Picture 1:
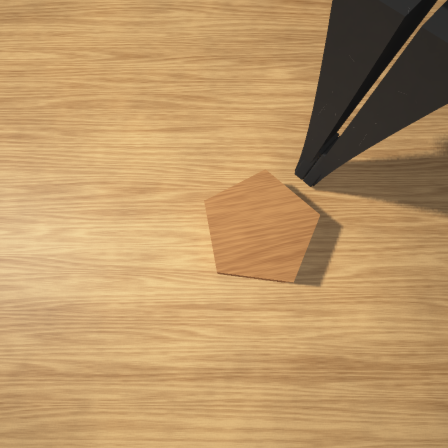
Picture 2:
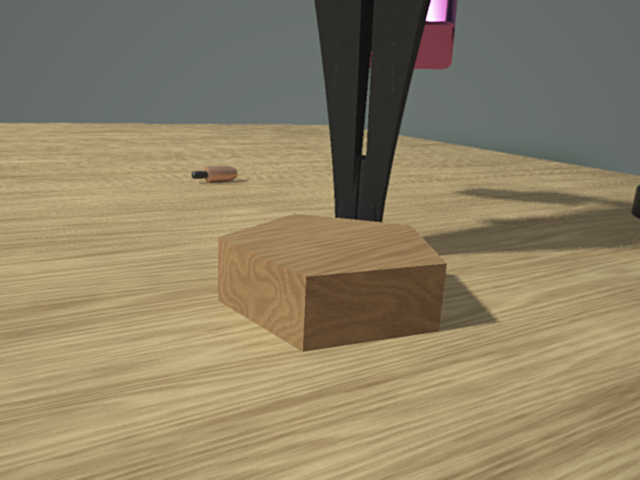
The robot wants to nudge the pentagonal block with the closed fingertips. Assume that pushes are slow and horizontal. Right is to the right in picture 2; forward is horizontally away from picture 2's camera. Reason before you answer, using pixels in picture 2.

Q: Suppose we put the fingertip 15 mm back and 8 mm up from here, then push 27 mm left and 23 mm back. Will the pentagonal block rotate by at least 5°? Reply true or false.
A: Center of mass: [333, 271]
Path: [360, 234] to [294, 246]
Looking along the push, its line passes 26 mm right of the center of mass.
Pushing on the right turns it counterclockwise.
Answer: true
